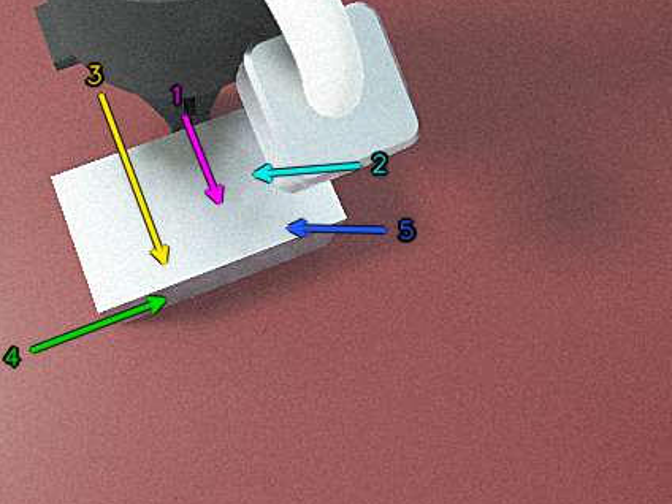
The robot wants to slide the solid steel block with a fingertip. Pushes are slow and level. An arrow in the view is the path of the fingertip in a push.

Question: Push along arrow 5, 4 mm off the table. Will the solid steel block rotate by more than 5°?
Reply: No
